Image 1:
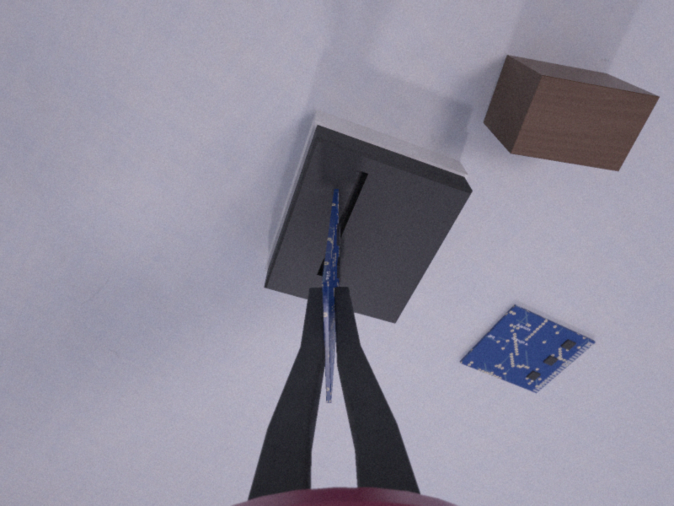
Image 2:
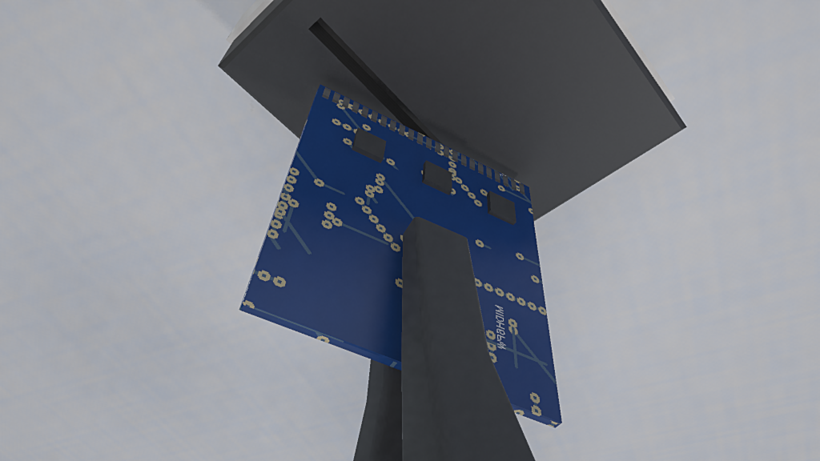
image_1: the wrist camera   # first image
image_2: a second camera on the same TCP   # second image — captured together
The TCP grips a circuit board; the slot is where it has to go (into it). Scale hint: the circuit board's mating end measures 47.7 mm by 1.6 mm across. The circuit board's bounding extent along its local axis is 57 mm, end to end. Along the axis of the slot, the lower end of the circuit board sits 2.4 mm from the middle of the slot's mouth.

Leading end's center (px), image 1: [336, 244]
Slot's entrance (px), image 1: [340, 227]
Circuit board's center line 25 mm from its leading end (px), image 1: [333, 282]
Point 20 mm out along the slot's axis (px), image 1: [341, 256]
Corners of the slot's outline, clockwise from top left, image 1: [360, 170], [368, 173], [323, 276], [316, 274]
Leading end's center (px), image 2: [428, 140]
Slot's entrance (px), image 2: [404, 115]
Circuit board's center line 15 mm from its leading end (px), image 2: [424, 185]
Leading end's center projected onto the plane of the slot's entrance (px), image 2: [427, 134]
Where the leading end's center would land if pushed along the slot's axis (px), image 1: [336, 241]

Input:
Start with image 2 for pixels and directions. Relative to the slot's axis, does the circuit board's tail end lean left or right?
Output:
Left

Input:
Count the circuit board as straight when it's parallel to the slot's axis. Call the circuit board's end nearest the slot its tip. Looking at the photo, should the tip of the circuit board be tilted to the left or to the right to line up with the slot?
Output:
To the left.

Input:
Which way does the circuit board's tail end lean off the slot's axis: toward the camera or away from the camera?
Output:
Away

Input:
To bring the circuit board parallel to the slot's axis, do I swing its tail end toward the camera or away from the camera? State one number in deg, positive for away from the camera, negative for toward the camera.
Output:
-2

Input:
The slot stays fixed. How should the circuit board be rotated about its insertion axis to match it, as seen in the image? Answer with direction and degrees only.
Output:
clockwise 21 degrees

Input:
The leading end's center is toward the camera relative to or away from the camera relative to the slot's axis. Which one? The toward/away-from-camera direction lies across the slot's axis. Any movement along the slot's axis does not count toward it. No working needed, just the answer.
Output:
Away

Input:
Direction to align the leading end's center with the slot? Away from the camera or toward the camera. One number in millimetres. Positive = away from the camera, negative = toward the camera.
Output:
-4.2
